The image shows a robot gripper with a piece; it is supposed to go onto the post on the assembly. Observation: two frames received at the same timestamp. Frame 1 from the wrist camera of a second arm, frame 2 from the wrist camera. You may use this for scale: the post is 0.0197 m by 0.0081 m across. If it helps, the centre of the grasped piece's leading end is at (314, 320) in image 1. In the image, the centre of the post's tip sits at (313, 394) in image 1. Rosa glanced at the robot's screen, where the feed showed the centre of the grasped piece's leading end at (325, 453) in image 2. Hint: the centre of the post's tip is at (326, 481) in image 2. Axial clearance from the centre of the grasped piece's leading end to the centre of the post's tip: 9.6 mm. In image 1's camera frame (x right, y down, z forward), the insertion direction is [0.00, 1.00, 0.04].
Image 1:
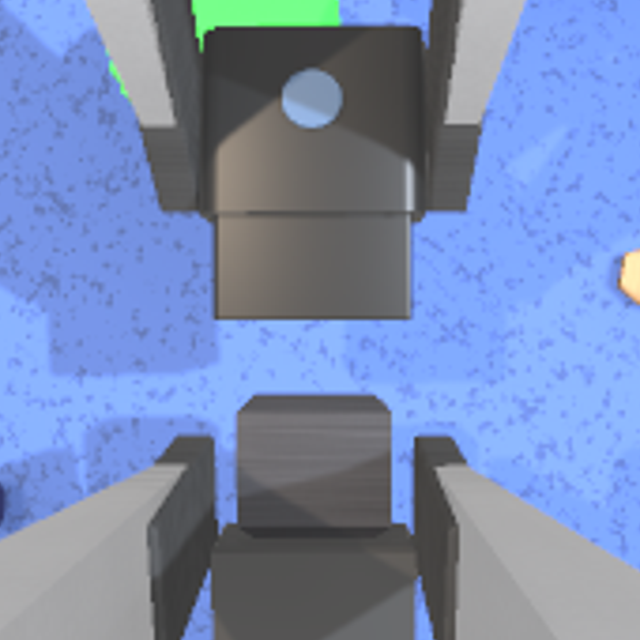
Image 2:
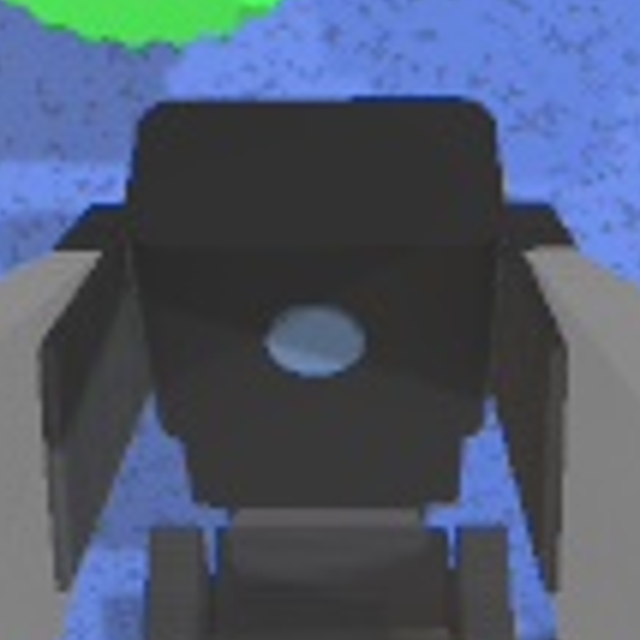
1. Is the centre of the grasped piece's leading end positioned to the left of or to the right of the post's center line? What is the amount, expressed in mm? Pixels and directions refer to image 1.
0.0 mm

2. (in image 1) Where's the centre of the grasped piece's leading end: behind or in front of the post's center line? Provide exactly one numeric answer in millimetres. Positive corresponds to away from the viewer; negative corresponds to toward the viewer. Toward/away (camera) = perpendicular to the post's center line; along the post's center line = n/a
-3.5

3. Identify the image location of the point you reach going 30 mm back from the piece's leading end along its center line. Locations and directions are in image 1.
(313, 86)

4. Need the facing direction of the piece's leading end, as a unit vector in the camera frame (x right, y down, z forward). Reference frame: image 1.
[0.00, 1.00, 0.04]

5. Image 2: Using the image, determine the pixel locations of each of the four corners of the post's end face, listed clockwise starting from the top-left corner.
(248, 464), (405, 464), (407, 498), (246, 498)

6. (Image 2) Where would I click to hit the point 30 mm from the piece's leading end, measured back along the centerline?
(316, 222)

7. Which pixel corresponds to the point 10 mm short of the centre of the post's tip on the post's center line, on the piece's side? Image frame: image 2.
(324, 421)

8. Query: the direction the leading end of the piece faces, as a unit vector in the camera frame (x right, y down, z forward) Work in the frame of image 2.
[0.01, 0.78, 0.62]

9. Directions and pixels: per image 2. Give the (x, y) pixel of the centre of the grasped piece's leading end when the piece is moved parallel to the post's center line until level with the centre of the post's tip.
(327, 510)

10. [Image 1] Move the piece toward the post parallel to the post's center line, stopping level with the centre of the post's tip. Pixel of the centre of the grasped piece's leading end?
(314, 396)

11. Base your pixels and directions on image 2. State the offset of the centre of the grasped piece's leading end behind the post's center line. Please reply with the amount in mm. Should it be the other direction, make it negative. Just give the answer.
-3.5

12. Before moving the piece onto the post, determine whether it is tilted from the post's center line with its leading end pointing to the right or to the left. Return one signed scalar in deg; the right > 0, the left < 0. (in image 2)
0
